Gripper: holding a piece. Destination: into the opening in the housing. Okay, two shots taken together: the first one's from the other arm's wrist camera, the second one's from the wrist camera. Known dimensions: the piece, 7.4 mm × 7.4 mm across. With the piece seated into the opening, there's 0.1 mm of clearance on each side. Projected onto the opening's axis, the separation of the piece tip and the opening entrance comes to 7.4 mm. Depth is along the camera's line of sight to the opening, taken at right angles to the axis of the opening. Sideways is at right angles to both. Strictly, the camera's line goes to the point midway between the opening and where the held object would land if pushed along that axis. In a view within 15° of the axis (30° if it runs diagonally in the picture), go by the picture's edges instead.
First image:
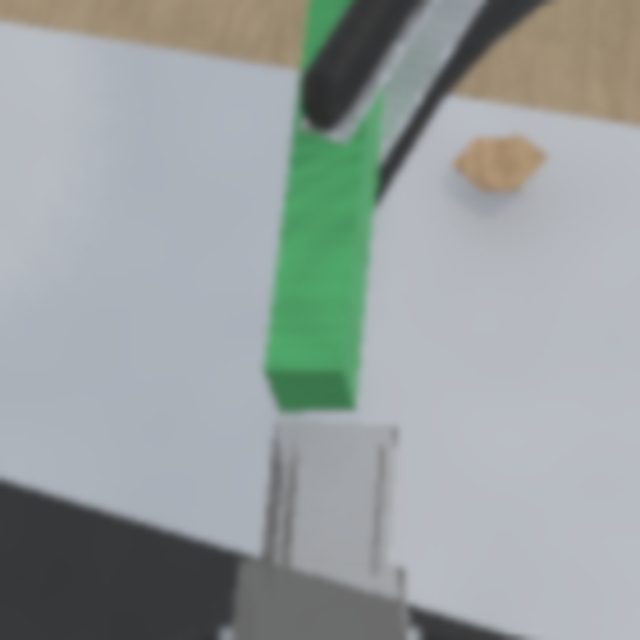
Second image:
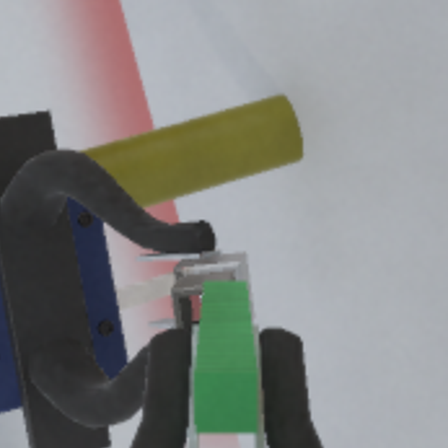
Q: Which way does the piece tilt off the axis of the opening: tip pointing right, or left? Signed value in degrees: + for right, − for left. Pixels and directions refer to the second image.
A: -6
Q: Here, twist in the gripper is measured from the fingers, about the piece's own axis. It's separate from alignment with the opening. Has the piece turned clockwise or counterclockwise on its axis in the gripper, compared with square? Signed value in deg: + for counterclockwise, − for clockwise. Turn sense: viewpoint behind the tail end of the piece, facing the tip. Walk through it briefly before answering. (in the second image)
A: Across its tip, its midline runs from (204, 302) to (247, 301)
Square in the fingers, that would run from (204, 302) to (247, 301)
So it's rolled about 0°
So: 0
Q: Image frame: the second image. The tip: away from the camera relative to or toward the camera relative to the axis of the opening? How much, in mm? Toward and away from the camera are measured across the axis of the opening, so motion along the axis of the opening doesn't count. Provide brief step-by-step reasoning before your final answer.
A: The second image: tip at (225, 302), opening at (201, 315)
The first image: tip at (310, 391), opening at (339, 444)
Let g be the gap along the axis, d the offset away from the second image's camera, and s the offset to the right in the second image
s ≈ 2.5 mm
In the second image it looks -4.0 mm out along the axis: 0.28 g + 0.96 d - 0.02 s = -4.0
In the first image it looks 4.6 mm out along the axis: 0.93 g + 0.25 d - 0.29 s = 4.6
Solving: g = 7.4 mm, d = -6.3 mm
So: toward, 6.3 mm
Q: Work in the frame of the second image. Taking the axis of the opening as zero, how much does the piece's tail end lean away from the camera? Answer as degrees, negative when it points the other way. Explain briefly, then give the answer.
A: Tip at (225, 302)
50 mm back along its center line: (226, 388)
If it were straight, that would be at (177, 393)
The difference has a component of 27.8 px toward the camera
At about 7.78 px/mm, that's 27.8 / 7.78 = 3.6 mm
Its tail end leans asin(3.6 / 50) = 4° that way, so its tip points away from the camera
So: -4
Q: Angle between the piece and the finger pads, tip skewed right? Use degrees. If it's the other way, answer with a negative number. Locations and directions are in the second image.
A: 0
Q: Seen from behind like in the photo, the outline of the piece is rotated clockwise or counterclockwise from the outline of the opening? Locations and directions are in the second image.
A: clockwise
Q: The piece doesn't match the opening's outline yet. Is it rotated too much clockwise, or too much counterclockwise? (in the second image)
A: It's rotated too much clockwise.
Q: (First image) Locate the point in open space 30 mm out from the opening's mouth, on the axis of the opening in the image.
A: (364, 148)
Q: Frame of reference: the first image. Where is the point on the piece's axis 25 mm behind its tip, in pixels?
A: (332, 175)
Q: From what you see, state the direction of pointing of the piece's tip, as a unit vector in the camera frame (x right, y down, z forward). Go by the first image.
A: [-0.09, 0.86, -0.50]
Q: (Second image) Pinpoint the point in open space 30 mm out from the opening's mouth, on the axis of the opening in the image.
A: (174, 362)
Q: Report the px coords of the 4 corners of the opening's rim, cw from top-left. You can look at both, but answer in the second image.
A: (178, 296), (219, 292), (225, 333), (184, 337)
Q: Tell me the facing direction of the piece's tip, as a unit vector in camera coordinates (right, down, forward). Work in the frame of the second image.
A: [0.01, -0.08, 1.00]
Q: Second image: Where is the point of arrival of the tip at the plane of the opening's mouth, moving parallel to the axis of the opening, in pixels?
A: (230, 292)
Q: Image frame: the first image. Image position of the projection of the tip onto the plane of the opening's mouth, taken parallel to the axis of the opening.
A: (303, 466)
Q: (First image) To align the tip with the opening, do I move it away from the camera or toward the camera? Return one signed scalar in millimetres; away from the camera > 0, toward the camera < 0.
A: -6.0
